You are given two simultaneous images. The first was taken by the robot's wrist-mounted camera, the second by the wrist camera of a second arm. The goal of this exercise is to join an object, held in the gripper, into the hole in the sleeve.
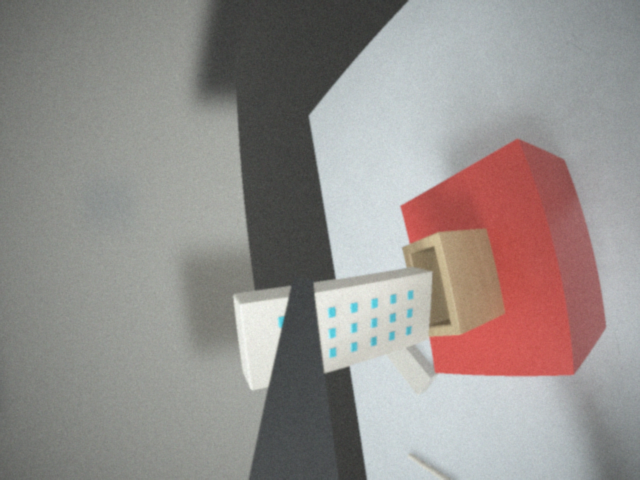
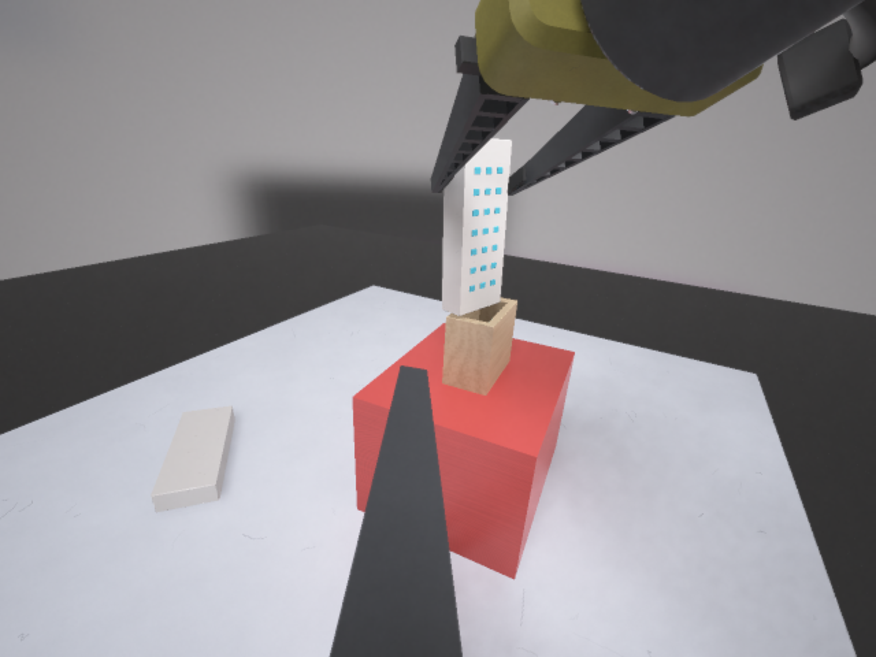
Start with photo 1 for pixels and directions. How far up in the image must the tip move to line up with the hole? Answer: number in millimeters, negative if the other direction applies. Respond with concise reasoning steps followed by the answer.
Tip at [421, 303], hole at [429, 288]
Gap along the axis ≈ 2.6 mm
Pushed straight in, it lands at [424, 302]
Its miss has a component of 12.4 px down in the image
Scale that way ≈ 1.66 px/mm
Offset = 12.4 / 1.66 = 7.5 mm
So: +7.5
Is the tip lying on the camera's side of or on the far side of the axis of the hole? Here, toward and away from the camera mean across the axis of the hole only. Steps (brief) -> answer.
Photo 1: tip at [421, 303], hole at [429, 288]
Photo 2: tip at [471, 306], hole at [484, 308]
Let g be the gap along the axis, d the offset away from photo 1's camera, and s the offset downward in photo 1
s ≈ 7.5 mm
In photo 1 it looks 6.7 mm out along the axis: 0.7 g + 0.72 d - 0.02 s = 6.7
In photo 2 it looks -8.7 mm across the axis (right is positive): -0.97 d - 0.25 s = -8.7
Solving: g = 2.5 mm, d = 7.0 mm
So: far side
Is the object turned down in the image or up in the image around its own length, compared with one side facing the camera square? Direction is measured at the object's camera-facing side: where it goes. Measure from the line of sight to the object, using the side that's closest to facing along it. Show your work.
Across its tip, its midline runs from [419, 334] to [422, 269]
Square to the camera, that would run from [429, 335] to [412, 270]
So it's rolled about 25° down in the image
So: down
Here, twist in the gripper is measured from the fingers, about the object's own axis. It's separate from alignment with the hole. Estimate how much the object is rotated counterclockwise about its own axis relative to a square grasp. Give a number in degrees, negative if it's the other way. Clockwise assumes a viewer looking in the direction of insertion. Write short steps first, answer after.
Across its tip, its midline runs from [419, 334] to [422, 269]
Square in the fingers, that would run from [410, 326] to [433, 276]
So it's rolled about 26° counterclockwise
So: +26
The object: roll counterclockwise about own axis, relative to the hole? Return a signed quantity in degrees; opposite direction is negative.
-21
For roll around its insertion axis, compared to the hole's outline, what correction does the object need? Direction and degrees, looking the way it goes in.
Counterclockwise 21°
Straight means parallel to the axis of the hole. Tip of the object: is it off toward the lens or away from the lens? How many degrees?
Toward the lens, 2°
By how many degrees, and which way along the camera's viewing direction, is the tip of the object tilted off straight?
2° toward the camera
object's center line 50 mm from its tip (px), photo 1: [350, 321]
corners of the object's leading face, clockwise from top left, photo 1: [414, 267], [432, 272], [427, 338], [411, 330]
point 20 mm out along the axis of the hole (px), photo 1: [405, 294]
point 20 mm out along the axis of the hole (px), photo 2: [486, 281]
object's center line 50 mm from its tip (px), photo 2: [475, 234]
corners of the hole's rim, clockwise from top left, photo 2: [458, 315], [481, 296], [507, 301], [487, 321]
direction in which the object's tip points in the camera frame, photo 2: [-0.01, 0.92, 0.38]
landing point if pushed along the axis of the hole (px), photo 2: [471, 309]
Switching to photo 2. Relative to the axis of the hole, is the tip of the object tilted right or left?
right
